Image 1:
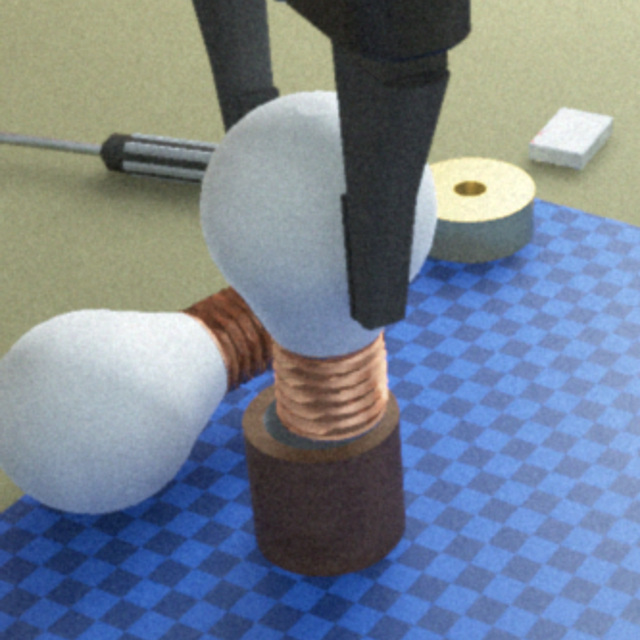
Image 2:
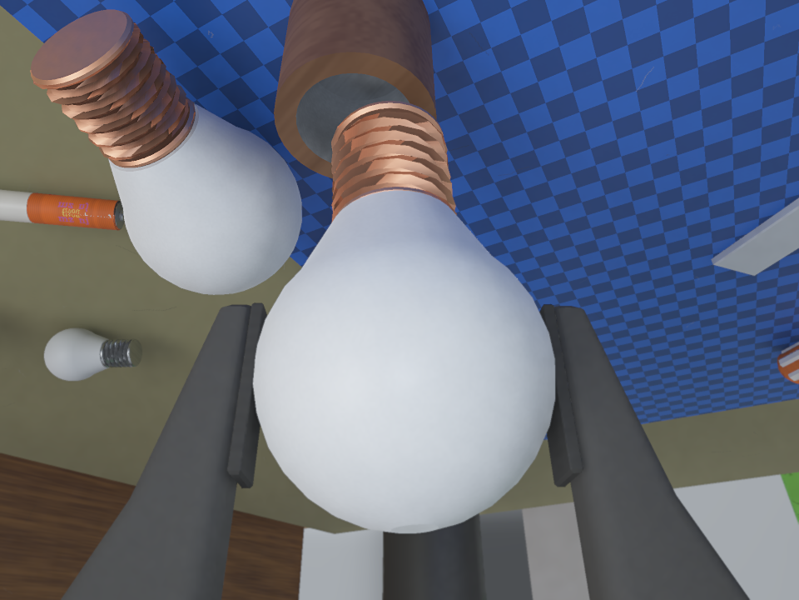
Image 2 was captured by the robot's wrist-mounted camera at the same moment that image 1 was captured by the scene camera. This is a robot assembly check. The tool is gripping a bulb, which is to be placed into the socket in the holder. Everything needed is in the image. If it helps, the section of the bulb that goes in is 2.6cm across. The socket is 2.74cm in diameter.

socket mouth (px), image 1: (321, 415)
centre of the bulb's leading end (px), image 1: (333, 410)
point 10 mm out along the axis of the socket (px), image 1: (318, 381)
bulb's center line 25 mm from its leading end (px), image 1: (327, 325)
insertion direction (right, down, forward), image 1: [-0.04, 0.85, 0.52]
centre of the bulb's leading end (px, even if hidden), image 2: (388, 144)
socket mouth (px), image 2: (356, 125)
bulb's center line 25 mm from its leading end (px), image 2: (394, 231)
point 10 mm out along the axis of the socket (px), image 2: (354, 155)
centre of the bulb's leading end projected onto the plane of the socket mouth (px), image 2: (388, 126)
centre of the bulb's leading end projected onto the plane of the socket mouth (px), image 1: (334, 431)
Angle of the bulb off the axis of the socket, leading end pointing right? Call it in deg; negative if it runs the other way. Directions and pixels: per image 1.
-1
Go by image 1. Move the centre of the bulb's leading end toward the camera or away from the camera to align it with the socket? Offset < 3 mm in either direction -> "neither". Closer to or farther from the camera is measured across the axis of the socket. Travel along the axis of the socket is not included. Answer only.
away
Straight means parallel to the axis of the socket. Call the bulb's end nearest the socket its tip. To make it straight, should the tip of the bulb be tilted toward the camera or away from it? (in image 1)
The tip should be tilted 3° toward the camera.
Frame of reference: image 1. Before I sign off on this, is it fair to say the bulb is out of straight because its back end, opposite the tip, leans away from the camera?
No
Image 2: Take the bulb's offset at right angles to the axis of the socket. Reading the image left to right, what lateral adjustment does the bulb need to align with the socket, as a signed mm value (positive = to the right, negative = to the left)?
-7.6 mm
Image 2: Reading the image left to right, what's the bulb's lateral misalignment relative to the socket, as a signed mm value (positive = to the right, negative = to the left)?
+7.6 mm
